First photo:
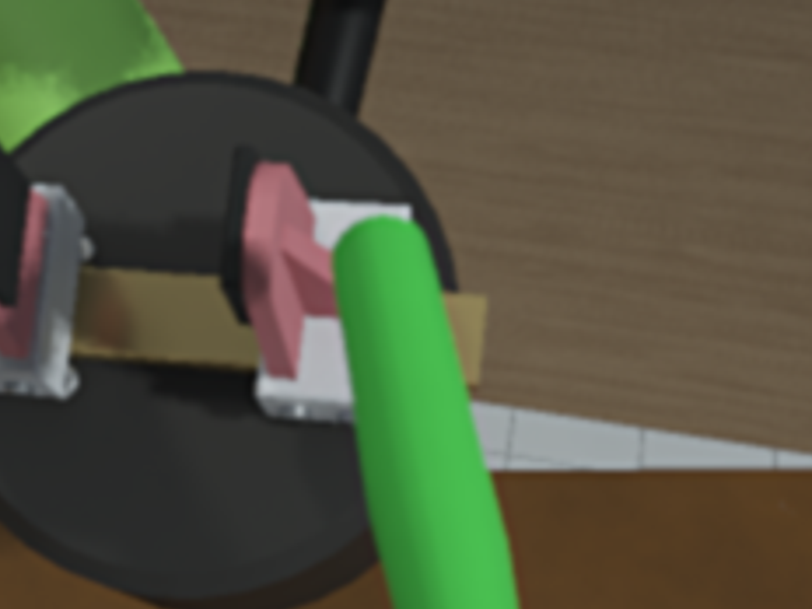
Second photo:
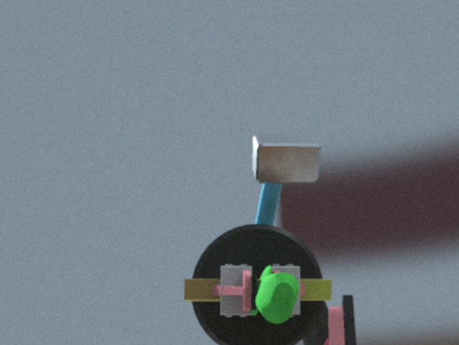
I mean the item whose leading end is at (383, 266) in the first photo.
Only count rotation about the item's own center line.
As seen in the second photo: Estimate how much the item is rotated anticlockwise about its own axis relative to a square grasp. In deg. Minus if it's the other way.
-19

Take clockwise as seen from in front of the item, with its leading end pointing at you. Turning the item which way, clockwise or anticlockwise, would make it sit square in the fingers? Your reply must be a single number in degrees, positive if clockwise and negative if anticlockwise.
-19

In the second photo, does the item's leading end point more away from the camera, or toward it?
toward
